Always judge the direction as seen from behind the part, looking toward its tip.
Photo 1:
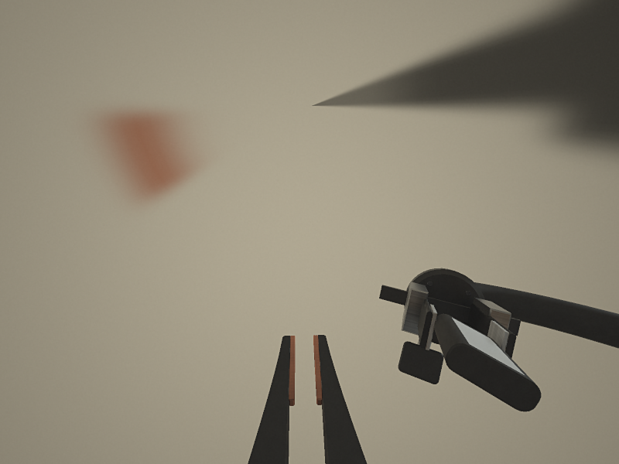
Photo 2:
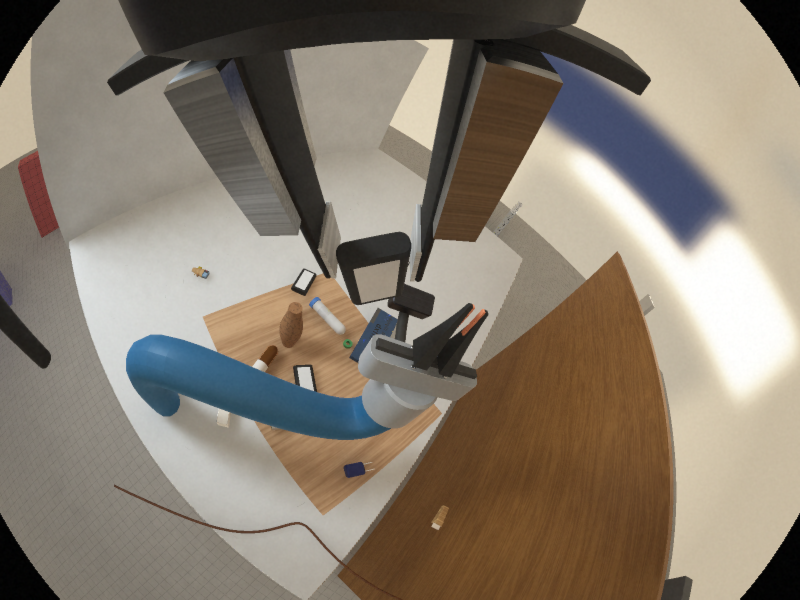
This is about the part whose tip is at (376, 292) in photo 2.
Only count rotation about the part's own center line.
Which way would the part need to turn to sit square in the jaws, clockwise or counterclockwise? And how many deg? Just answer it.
15.4 deg clockwise
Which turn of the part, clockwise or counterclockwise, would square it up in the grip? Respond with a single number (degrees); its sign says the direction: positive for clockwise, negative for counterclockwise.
15.4
